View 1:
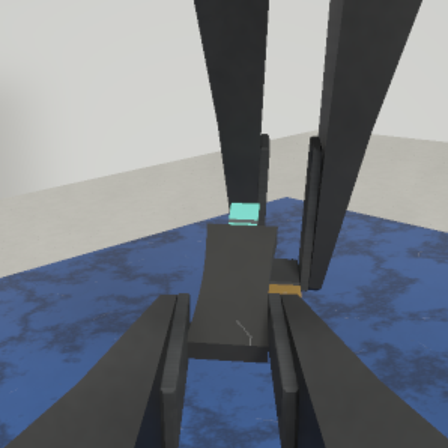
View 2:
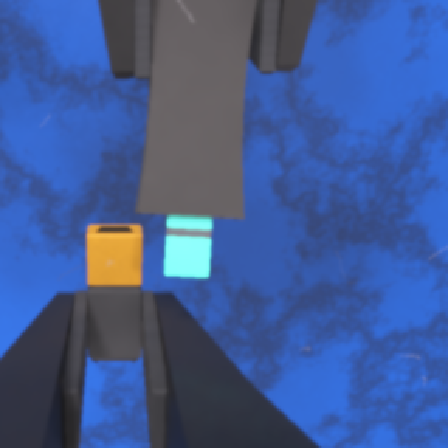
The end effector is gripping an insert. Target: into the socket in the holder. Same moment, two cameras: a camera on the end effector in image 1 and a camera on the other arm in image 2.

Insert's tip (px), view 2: (185, 275)
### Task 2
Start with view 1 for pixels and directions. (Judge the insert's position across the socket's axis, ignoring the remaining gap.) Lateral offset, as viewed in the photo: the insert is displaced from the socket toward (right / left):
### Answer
Left
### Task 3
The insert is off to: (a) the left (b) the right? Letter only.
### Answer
a
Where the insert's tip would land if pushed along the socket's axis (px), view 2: (184, 290)
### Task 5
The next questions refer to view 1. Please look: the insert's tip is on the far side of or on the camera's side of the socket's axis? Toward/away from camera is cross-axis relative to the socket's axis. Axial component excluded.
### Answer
Camera's side
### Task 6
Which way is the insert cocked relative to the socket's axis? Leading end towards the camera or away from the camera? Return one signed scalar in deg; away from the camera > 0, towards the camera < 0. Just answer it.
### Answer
-17
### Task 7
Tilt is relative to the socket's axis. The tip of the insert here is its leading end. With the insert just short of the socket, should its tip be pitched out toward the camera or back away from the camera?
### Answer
Back away from the camera
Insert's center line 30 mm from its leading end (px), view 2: (198, 48)
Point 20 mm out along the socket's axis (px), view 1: (284, 366)
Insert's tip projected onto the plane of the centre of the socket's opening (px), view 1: (245, 204)
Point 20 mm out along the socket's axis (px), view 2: (114, 109)
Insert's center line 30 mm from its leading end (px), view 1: (231, 316)
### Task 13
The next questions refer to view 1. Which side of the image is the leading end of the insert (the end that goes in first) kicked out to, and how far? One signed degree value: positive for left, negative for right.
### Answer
-4°
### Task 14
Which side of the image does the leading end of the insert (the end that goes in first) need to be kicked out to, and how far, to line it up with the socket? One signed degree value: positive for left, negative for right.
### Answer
4°
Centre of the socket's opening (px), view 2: (114, 229)
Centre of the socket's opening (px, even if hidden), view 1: (281, 314)
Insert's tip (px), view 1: (245, 208)
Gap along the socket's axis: 2 mm
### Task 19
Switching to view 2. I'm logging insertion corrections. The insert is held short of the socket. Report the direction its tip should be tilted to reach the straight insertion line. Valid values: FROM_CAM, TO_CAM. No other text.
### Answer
FROM_CAM
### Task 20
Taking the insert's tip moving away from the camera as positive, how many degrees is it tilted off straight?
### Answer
-17°
